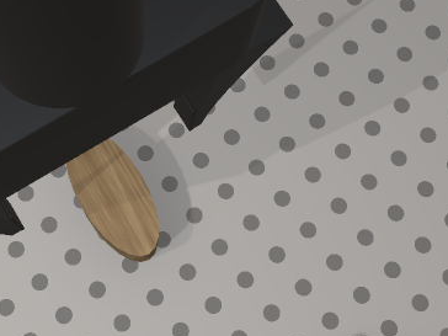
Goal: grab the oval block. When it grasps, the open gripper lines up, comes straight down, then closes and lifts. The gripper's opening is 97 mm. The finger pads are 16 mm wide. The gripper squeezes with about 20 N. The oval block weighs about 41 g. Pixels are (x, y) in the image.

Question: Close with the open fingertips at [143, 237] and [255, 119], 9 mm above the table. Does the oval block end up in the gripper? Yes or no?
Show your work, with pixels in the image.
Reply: Way in: a finger hits the oval block at [131, 225].
Answer: No
